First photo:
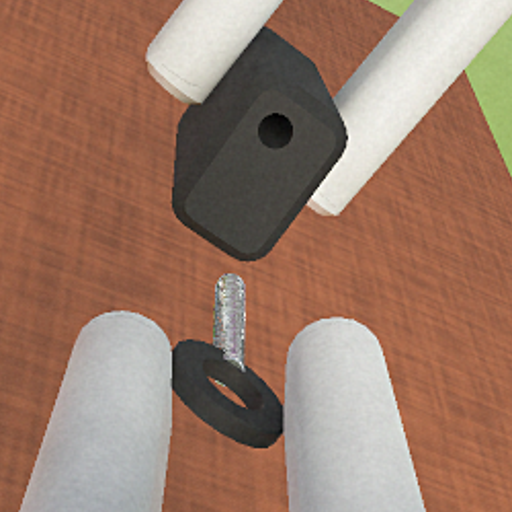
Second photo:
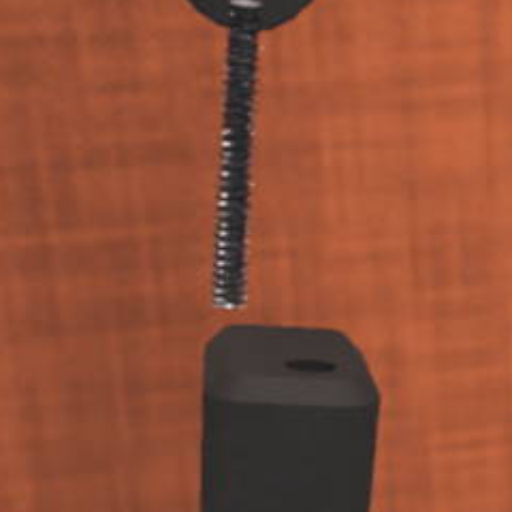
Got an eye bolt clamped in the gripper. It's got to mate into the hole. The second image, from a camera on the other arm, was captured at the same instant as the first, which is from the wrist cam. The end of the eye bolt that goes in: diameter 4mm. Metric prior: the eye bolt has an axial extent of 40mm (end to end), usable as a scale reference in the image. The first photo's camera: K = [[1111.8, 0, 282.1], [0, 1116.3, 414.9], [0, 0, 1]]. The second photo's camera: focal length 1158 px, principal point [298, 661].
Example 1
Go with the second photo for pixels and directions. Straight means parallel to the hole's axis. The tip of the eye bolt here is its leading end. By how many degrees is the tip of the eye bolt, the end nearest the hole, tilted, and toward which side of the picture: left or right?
2° to the left

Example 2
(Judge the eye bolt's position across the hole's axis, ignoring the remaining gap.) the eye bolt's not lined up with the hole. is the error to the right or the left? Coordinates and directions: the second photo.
to the left

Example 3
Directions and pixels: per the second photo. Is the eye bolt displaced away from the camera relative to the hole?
Yes

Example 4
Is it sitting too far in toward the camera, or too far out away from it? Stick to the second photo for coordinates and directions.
Too far out away from it
